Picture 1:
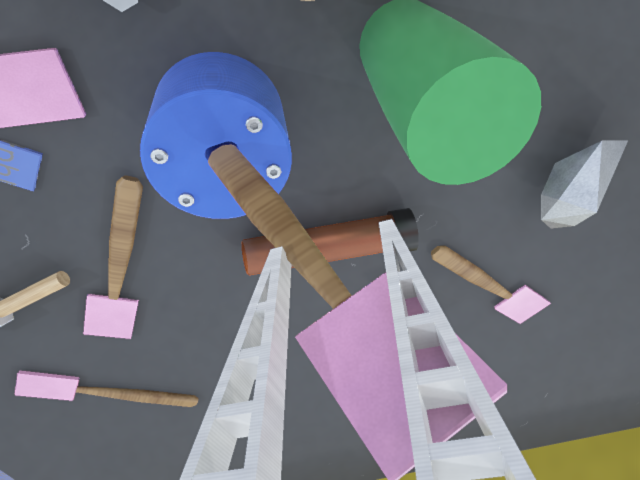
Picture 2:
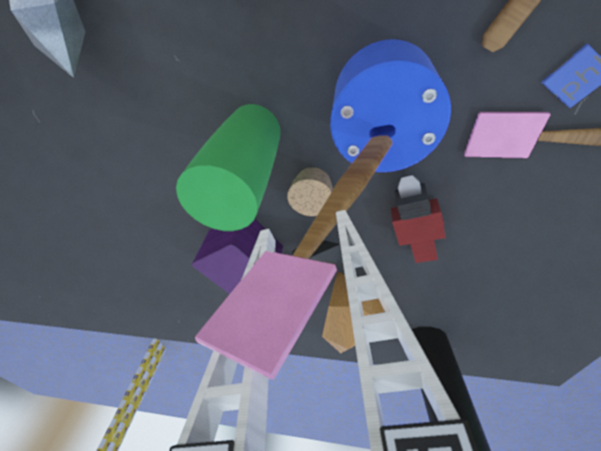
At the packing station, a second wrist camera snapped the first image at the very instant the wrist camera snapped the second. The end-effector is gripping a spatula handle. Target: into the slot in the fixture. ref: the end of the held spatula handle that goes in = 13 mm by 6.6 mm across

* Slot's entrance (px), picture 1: (221, 152)
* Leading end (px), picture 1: (219, 152)
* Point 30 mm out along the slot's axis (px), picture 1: (220, 194)
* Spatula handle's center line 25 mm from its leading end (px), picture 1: (242, 180)
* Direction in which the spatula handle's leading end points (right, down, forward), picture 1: [-0.49, -0.55, 0.67]
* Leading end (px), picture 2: (382, 139)
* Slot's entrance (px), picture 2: (382, 132)
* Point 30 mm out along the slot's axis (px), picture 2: (385, 161)
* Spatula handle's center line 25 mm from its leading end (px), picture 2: (366, 162)
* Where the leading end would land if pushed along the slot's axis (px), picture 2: (382, 136)
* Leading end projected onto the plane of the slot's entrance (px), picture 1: (219, 148)
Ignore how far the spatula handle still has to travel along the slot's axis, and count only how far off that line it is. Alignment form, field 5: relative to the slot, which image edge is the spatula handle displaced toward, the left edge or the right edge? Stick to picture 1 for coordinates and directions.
Left edge
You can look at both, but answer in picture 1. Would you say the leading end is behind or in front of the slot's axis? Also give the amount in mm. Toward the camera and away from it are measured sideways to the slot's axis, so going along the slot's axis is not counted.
2 mm in front
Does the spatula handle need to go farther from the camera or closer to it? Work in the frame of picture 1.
Farther from the camera, by 2 mm.
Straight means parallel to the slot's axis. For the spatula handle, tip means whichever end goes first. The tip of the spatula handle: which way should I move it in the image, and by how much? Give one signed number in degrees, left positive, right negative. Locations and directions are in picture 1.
-20°
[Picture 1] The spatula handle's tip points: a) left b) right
a
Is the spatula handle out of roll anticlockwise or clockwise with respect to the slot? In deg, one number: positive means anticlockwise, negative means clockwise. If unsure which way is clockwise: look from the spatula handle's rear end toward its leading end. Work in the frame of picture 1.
3
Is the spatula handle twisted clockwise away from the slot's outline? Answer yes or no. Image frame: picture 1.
No
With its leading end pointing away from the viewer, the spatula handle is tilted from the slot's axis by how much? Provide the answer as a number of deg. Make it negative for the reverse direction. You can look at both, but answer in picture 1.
6
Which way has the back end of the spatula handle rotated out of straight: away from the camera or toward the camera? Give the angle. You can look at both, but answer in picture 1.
Toward the camera, 6°
